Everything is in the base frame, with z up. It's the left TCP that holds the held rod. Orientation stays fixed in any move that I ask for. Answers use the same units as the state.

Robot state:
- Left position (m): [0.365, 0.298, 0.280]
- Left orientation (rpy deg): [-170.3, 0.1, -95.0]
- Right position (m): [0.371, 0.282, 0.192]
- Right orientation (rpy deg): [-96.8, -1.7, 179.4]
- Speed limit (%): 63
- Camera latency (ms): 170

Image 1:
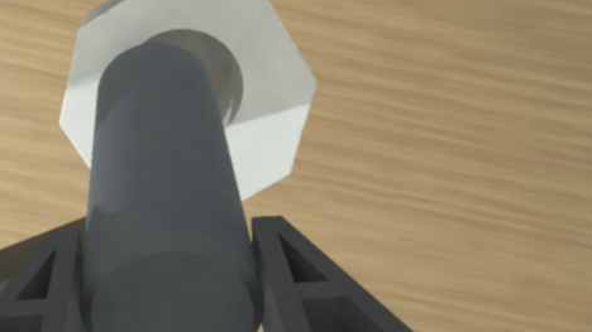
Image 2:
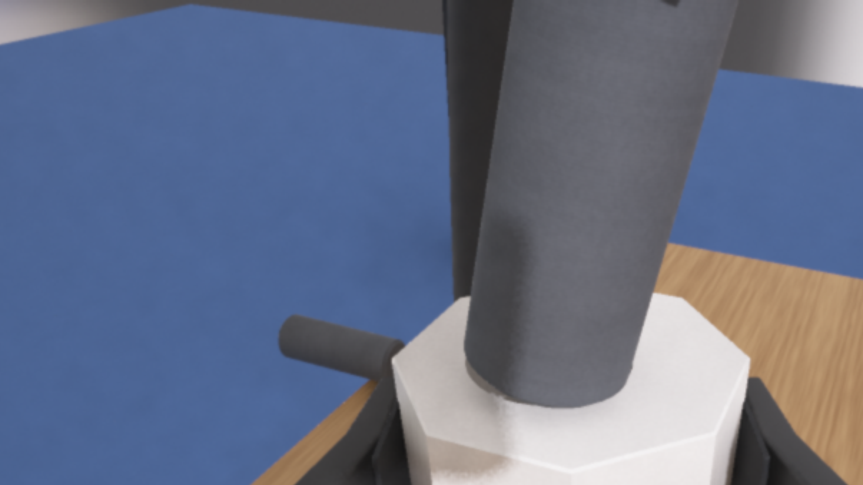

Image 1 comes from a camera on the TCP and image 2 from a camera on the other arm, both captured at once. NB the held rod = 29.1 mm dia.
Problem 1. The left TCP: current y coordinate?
0.298 m
